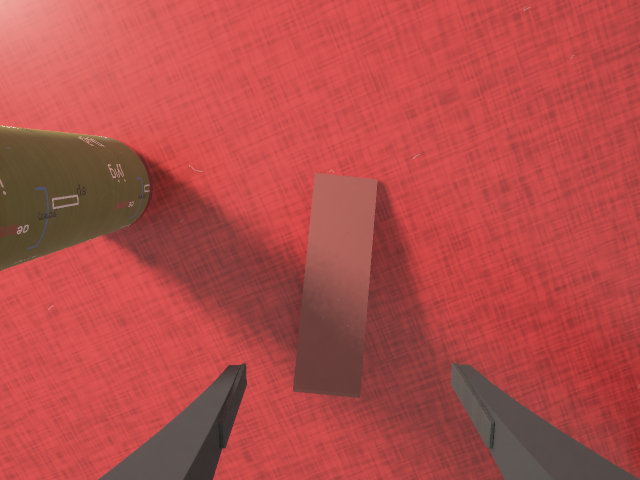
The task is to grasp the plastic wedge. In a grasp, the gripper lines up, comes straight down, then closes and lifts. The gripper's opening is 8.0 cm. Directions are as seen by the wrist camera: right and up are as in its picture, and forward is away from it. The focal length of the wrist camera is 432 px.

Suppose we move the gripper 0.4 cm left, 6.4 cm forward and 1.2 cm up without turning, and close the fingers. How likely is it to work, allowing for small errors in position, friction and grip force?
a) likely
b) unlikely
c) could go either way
c

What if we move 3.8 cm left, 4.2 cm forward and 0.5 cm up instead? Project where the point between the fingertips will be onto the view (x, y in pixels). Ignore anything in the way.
(265, 337)

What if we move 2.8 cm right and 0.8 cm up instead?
(420, 353)

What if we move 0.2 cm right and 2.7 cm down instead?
(353, 443)

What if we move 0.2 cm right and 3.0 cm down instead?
(354, 451)
